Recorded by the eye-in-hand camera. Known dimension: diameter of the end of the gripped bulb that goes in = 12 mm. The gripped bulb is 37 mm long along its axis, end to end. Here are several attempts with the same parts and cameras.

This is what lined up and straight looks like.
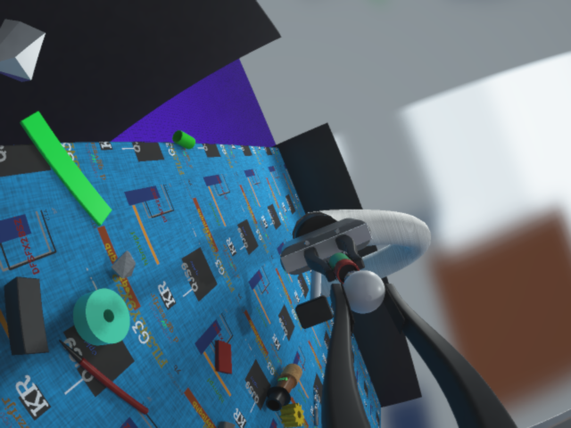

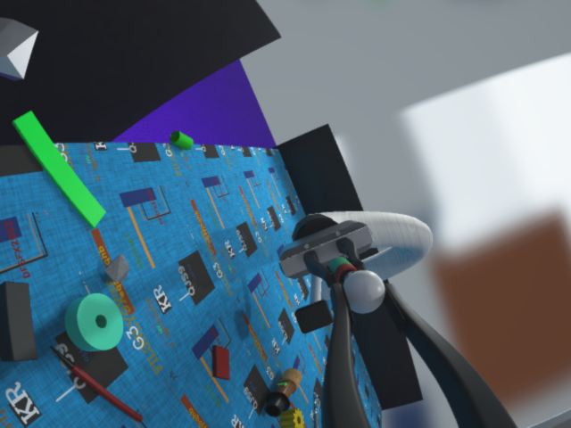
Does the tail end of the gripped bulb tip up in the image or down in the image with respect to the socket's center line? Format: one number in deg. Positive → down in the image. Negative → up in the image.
0.0
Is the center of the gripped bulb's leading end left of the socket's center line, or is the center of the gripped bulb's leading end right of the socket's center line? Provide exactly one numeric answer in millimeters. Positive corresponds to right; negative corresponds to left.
1.2
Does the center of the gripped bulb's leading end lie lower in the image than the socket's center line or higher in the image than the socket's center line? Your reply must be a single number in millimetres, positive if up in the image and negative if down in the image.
1.3
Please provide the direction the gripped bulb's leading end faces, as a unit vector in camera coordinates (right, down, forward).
[0.02, -0.02, 1.00]

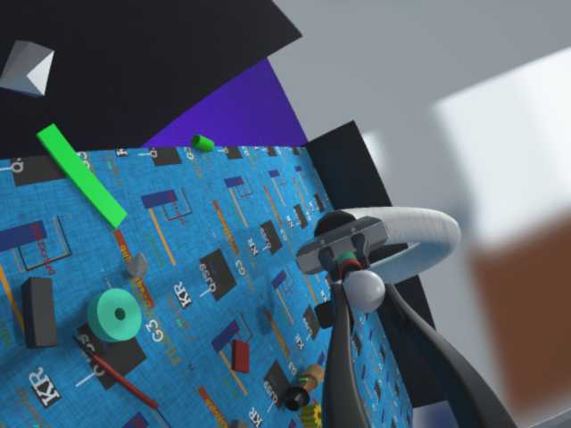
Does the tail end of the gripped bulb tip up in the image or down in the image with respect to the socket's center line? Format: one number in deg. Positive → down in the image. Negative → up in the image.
-0.2
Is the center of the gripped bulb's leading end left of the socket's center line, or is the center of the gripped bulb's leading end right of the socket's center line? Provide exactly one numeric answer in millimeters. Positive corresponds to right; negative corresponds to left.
0.6
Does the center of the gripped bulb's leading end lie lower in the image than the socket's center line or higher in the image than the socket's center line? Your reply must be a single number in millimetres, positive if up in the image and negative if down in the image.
-1.4
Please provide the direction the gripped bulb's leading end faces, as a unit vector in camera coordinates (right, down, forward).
[0.02, -0.03, 1.00]

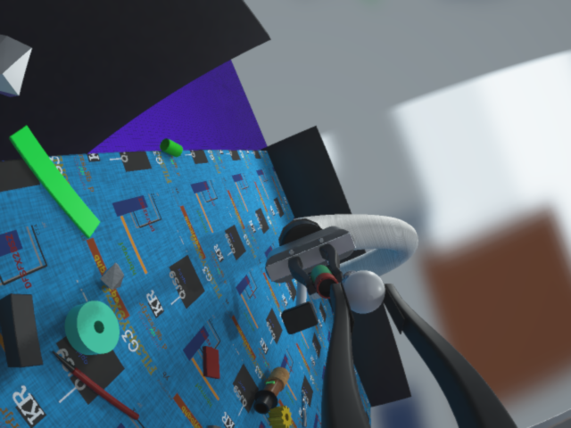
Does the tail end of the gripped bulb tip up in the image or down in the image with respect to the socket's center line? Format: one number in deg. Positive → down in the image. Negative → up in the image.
0.3
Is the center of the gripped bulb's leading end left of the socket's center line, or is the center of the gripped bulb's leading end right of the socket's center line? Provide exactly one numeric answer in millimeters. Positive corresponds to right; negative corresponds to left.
10.0
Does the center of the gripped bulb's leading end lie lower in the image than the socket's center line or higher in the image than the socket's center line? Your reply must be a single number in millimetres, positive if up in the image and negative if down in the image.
11.2
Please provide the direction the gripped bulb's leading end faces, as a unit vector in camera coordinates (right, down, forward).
[-0.05, -0.04, 1.00]

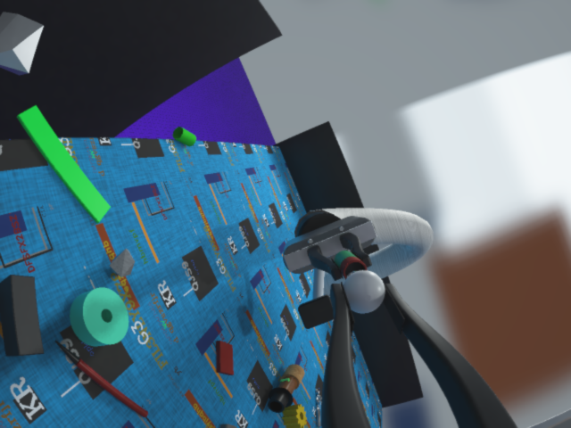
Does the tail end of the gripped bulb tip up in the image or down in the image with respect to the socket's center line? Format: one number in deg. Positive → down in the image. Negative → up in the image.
-0.4
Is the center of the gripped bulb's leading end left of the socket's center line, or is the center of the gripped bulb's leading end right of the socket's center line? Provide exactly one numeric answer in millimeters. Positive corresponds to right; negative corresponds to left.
-2.0
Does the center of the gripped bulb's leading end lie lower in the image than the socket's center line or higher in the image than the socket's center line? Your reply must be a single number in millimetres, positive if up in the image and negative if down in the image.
-2.9
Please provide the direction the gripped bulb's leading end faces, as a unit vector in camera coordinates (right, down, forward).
[0.06, -0.02, 1.00]

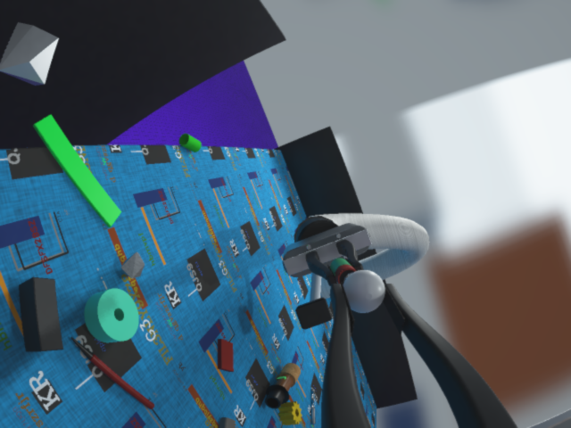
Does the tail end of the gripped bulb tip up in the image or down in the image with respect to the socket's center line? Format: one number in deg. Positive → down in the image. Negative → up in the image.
-2.7
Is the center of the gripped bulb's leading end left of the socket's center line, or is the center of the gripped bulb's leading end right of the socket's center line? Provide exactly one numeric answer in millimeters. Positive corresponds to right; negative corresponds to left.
-2.6
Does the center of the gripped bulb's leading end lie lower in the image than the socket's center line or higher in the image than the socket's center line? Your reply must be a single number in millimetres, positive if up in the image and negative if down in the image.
5.2
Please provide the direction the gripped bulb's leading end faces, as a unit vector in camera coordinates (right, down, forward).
[0.01, 0.02, 1.00]

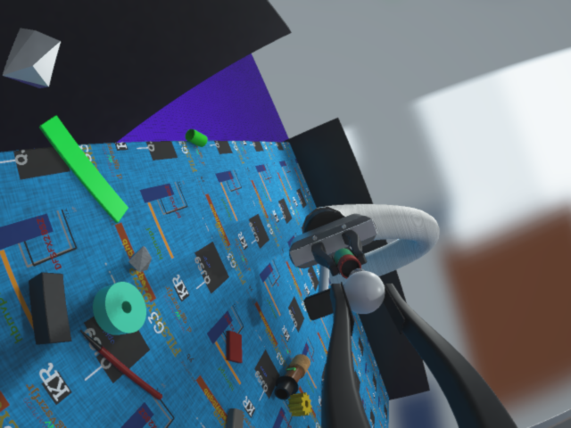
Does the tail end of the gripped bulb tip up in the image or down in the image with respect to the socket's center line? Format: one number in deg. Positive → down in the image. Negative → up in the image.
2.4
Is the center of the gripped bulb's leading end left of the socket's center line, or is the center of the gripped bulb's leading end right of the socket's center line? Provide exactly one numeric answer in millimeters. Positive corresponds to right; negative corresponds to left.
0.1
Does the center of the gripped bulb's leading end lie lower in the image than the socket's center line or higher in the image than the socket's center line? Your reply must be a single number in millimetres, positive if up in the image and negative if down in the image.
1.5
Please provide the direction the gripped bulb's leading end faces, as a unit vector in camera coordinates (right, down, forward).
[0.13, -0.10, 0.99]

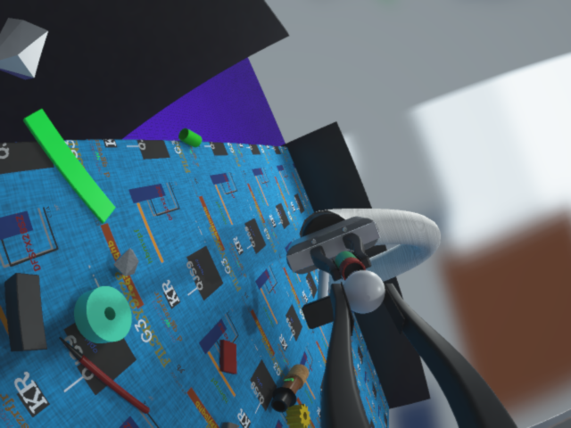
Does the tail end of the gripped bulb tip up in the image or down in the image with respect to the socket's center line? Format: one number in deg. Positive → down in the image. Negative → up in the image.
0.0
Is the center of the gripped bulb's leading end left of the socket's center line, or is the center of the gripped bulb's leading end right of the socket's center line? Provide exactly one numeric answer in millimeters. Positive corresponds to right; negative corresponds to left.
-0.1
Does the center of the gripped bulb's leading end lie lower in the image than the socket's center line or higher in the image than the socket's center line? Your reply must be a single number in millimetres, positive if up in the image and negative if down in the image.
-2.3
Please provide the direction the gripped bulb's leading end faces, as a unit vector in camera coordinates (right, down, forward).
[0.09, -0.03, 1.00]
